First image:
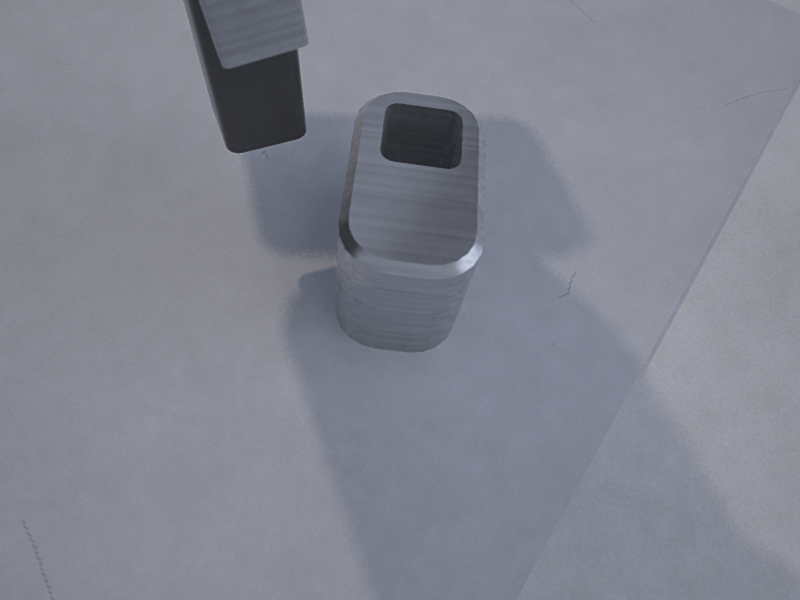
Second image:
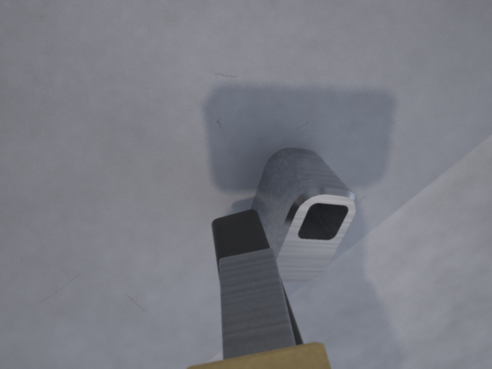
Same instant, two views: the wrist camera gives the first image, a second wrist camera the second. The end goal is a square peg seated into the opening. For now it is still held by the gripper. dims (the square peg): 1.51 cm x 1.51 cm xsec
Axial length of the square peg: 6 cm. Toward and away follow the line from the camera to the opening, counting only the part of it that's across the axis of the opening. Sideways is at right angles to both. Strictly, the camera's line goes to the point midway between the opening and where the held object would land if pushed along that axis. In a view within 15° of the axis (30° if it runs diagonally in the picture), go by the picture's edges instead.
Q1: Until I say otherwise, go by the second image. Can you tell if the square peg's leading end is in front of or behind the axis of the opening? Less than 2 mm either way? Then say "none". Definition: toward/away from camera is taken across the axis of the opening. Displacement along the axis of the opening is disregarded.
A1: In front
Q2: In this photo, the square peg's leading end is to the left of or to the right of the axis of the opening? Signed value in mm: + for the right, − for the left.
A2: -26.7
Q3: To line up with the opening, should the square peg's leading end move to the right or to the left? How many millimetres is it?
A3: Right, 26.7 mm
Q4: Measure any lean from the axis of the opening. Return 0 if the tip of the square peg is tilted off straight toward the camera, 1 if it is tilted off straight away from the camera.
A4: 1
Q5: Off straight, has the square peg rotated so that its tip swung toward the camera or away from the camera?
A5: Away from the camera
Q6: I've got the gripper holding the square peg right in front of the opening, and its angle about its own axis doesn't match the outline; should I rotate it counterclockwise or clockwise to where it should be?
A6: Rotate it 26.4° clockwise.
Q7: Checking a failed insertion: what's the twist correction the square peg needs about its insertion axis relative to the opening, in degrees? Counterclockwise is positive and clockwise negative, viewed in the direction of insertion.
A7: -26.4°
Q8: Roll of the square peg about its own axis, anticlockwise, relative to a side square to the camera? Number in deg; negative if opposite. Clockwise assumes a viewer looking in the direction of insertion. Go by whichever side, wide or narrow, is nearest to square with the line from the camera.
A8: 1.3
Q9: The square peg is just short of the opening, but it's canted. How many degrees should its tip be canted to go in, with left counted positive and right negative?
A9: +2.5°
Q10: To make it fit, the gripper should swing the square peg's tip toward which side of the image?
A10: Left
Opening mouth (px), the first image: (422, 135)
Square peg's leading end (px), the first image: (259, 117)
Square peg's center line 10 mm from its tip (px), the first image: (250, 74)
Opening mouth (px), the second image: (323, 222)
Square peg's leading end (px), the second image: (238, 231)
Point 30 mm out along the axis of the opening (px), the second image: (369, 290)
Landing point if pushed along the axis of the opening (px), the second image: (236, 226)
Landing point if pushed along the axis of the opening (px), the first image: (260, 128)
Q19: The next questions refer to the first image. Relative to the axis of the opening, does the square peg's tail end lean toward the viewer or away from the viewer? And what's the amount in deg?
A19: Away, 0.5°
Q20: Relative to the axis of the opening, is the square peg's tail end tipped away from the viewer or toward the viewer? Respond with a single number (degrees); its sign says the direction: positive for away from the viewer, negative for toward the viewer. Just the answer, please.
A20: 0.5
